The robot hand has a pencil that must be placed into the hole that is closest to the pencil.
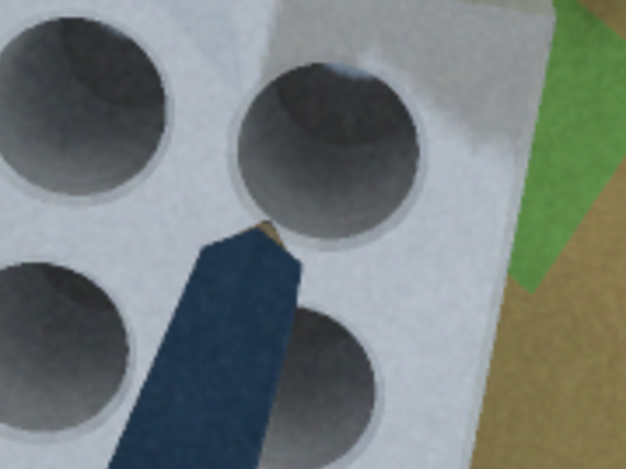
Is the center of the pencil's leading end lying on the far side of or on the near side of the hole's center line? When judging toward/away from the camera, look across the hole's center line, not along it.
Far side
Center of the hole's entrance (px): (327, 154)
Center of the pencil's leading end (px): (267, 225)
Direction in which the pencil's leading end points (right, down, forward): [0.00, -0.19, 0.98]
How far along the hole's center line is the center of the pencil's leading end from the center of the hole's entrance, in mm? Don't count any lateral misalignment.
Unclear when looking along the axis: probably 7 to 24 mm. A look from the side would settle it.
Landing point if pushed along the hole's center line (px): (281, 183)
